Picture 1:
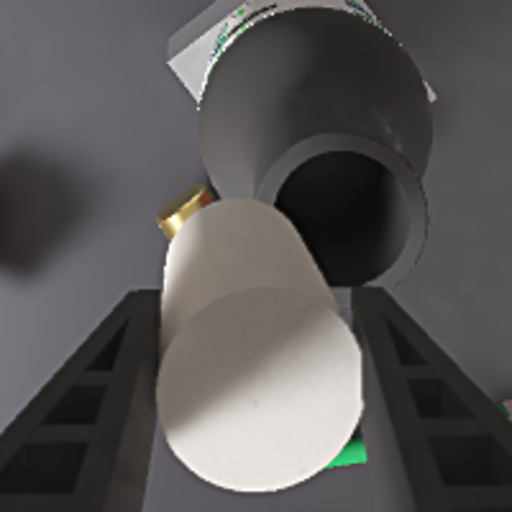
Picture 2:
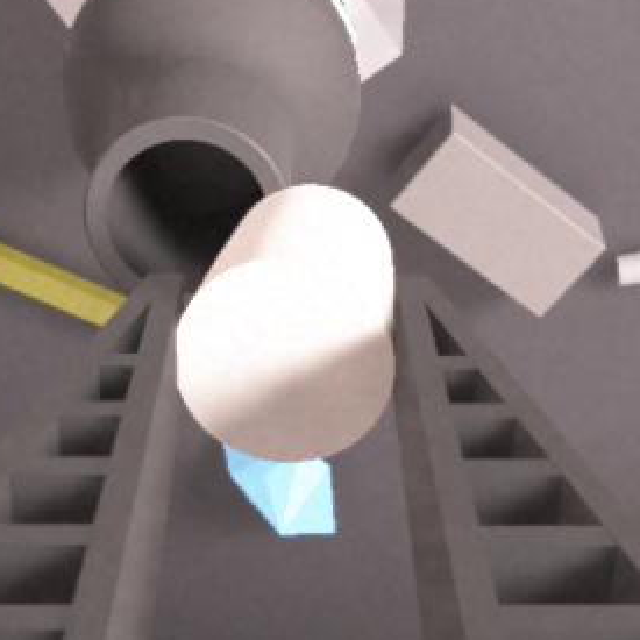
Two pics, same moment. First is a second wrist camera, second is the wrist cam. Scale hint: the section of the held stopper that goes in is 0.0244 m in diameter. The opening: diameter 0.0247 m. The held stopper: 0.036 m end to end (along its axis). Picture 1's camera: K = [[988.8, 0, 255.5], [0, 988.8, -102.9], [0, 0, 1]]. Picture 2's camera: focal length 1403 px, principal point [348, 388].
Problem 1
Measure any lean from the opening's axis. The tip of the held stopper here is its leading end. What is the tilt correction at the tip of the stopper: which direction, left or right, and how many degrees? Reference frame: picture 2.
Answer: Left, 6°
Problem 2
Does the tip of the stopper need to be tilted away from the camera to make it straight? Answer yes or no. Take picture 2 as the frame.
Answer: no
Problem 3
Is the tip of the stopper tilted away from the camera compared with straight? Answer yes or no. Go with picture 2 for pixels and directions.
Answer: yes
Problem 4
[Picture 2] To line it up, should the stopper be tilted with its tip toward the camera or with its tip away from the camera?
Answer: Tilt it 2° with its tip toward the camera.
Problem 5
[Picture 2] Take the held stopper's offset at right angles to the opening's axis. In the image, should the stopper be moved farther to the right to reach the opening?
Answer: No
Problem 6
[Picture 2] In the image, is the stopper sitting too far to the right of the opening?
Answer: Yes
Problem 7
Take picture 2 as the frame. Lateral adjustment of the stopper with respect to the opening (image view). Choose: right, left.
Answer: Left
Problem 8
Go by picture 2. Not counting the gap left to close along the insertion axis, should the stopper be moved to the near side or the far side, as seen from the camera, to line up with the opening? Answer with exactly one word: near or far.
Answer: far
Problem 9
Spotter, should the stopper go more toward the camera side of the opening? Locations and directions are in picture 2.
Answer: No
